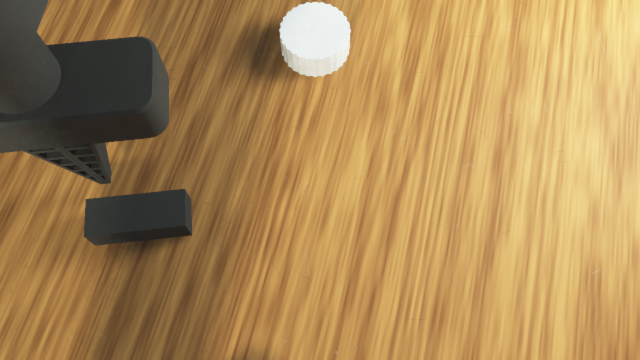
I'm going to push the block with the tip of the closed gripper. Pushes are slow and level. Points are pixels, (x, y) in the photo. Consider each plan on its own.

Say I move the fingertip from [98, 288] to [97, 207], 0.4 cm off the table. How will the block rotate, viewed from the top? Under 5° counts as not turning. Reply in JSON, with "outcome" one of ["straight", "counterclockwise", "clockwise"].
{"outcome": "clockwise"}

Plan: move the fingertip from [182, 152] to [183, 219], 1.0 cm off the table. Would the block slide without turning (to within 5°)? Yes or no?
No

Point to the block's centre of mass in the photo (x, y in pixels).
[139, 217]

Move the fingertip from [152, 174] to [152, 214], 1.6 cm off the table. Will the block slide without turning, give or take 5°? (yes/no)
no

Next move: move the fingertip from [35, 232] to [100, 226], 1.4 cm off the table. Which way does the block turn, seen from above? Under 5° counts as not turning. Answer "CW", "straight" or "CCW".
straight

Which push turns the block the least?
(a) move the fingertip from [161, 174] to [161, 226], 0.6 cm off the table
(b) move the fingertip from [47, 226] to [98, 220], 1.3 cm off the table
(b)

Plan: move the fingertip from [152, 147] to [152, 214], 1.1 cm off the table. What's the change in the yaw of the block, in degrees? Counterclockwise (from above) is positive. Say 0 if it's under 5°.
-18

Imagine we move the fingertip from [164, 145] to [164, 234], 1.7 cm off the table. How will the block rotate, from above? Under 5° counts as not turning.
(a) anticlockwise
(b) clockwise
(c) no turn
b

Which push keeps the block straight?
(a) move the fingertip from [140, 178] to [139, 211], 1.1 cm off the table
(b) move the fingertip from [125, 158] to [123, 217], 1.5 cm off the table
(a)
